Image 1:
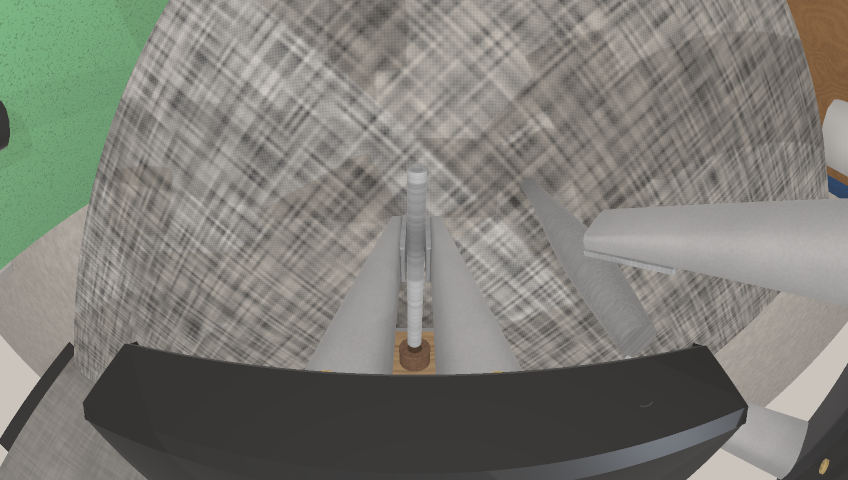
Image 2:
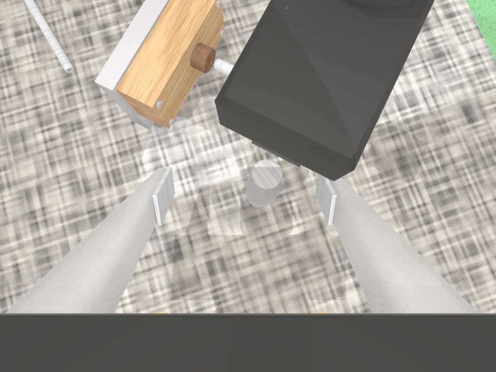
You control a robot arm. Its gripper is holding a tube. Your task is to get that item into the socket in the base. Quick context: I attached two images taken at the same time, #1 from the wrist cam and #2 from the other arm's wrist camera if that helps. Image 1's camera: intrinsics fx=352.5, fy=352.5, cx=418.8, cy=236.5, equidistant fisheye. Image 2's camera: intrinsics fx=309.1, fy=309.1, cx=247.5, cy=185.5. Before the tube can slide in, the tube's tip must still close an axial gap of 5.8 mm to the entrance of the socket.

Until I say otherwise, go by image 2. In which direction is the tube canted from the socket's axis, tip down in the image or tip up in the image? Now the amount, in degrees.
Down, 1.4 degrees
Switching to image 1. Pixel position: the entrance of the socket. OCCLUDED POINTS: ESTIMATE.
(414, 347)
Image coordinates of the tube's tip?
(414, 342)
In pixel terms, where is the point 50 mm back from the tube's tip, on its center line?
(415, 277)
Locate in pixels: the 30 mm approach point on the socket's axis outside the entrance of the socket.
(414, 309)
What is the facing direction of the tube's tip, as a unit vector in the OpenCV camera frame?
[-0.02, 0.83, 0.56]
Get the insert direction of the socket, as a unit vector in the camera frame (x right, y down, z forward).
[0.00, 0.88, 0.48]
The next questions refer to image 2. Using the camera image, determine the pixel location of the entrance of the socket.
(209, 61)
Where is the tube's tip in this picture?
(216, 63)
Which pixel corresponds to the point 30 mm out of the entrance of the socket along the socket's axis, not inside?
(245, 78)
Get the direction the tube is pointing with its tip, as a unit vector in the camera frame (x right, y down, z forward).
[-0.88, -0.45, 0.17]
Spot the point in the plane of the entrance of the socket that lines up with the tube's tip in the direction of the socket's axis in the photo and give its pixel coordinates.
(209, 60)
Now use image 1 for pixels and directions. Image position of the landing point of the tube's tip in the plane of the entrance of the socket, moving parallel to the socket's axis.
(414, 348)
